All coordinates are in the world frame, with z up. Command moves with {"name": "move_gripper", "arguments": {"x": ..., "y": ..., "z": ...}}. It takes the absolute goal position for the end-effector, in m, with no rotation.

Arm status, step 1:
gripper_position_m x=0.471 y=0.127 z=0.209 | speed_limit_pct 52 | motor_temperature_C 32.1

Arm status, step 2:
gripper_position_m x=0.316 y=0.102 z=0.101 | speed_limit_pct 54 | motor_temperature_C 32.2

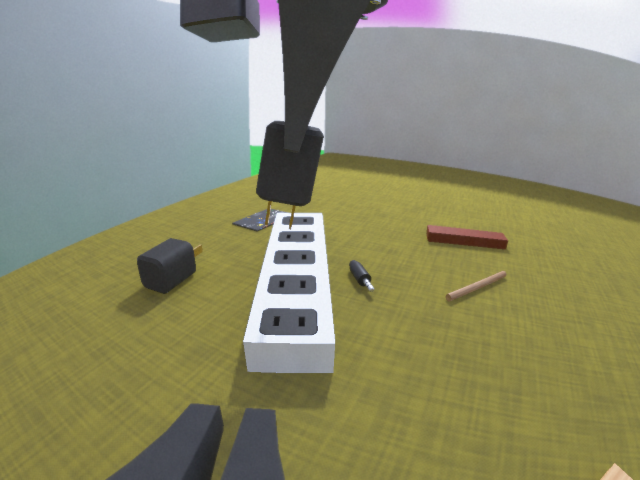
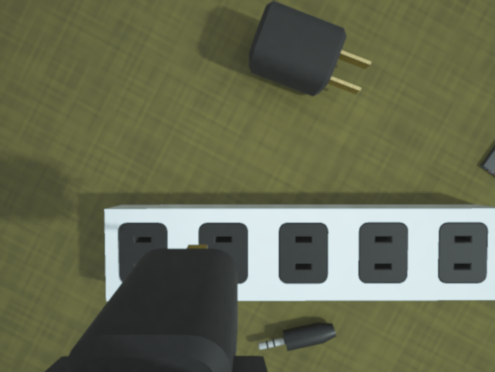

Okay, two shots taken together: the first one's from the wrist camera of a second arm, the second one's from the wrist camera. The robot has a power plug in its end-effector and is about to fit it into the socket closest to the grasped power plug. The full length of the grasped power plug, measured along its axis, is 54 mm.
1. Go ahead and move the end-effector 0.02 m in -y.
{"name": "move_gripper", "arguments": {"x": 0.316, "y": 0.082, "z": 0.101}}
